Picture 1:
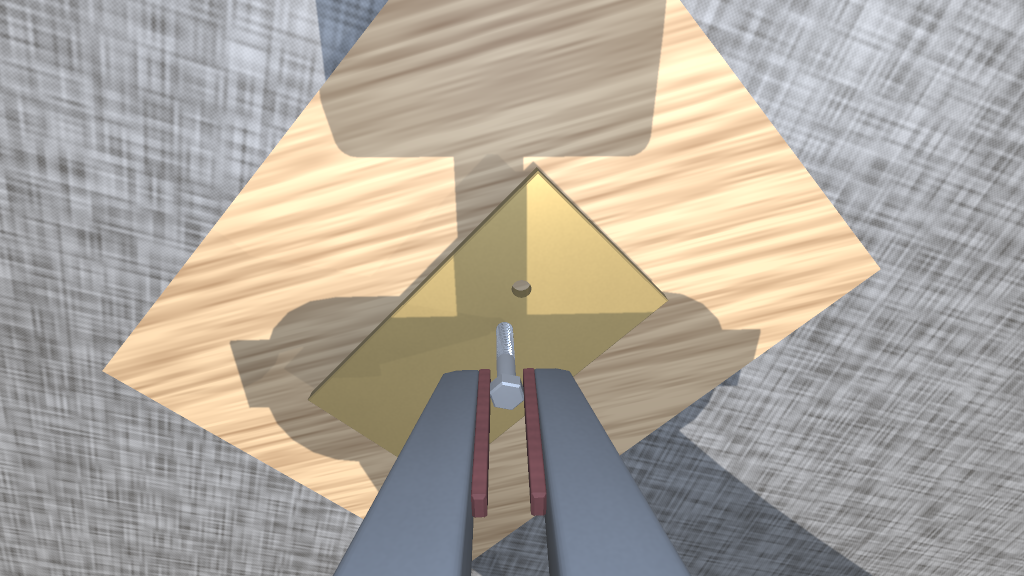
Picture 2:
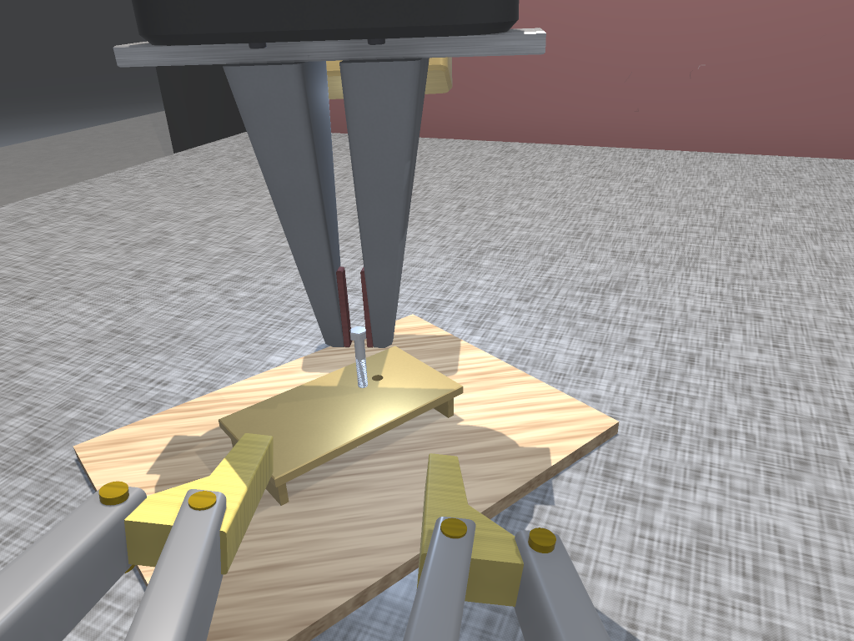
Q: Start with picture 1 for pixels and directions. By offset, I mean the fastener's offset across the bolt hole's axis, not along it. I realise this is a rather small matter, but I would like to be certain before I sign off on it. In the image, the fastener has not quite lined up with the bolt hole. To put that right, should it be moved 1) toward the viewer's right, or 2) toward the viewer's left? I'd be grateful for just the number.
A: 1

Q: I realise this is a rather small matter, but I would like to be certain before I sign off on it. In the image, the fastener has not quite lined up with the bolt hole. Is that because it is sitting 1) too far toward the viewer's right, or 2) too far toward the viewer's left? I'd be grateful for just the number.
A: 2

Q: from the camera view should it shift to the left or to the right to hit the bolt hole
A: to the right

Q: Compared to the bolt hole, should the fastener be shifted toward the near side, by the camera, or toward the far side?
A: Toward the near side, 9 mm.

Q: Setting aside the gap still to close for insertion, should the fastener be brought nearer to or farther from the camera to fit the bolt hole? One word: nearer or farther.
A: nearer

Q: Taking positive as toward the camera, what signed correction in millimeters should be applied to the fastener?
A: +9 mm
